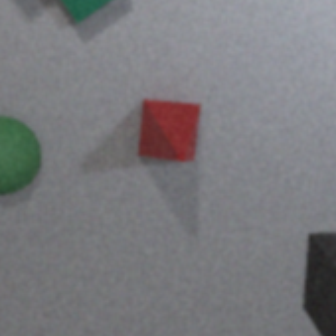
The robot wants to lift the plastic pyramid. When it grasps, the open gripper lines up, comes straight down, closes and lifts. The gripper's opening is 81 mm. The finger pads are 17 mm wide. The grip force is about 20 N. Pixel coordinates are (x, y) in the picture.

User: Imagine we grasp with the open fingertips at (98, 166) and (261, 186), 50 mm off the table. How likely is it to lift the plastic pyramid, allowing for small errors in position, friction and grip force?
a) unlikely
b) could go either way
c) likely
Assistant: b
